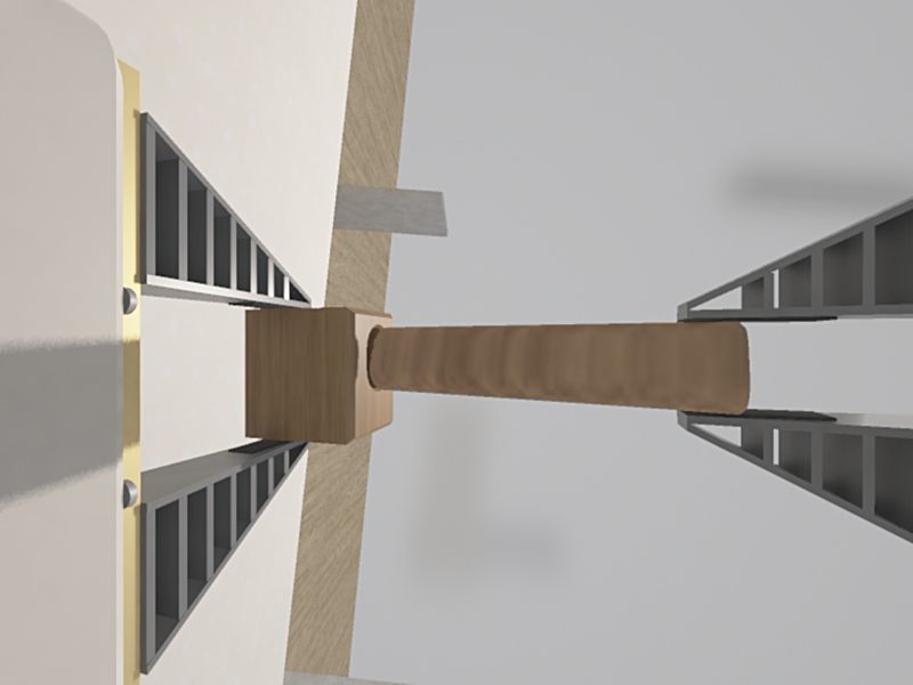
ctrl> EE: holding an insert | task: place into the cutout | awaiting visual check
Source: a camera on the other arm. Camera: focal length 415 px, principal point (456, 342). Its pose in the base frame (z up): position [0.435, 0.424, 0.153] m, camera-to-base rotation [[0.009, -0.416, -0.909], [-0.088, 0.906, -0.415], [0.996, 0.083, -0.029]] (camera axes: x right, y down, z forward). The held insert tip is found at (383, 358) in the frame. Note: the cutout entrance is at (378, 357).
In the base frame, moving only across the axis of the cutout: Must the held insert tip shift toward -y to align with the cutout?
Yes
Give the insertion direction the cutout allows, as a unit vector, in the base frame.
[-0.25, -0.02, -0.97]
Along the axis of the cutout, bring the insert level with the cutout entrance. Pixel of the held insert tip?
(364, 358)
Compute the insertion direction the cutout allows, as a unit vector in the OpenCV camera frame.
[-0.97, 0.00, 0.26]
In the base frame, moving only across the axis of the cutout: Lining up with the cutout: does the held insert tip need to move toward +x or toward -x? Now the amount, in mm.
-x, 8.7 mm
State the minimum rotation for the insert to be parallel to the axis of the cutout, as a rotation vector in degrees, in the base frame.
[5, -11, -1]
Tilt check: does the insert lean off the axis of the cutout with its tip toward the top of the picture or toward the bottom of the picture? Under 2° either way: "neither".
neither
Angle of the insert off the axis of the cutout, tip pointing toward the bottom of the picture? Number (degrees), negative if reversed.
-0.7
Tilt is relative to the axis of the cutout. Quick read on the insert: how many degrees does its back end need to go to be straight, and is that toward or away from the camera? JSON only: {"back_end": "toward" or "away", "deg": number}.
{"back_end": "away", "deg": 11.9}
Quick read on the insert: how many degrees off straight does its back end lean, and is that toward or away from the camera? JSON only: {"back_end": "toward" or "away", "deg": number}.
{"back_end": "toward", "deg": 11.9}
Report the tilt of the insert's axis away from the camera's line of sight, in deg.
53.0°
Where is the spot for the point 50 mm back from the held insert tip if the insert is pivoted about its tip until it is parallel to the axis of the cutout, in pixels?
(553, 360)
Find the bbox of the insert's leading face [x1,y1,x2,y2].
[369, 331, 395, 386]
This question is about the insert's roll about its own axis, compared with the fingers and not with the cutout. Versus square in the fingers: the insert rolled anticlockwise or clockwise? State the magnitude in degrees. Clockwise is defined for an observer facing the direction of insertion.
Clockwise, 16.2°
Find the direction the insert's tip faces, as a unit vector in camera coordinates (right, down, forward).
[-0.89, 0.00, 0.46]
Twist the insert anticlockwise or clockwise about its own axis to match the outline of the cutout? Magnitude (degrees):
Anticlockwise, 16.2°
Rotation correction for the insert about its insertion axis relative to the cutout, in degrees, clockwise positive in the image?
-16.2
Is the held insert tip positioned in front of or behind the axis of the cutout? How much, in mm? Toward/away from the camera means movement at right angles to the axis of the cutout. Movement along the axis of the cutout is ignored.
In front, 9.8 mm
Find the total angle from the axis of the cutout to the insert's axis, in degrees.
11.9°
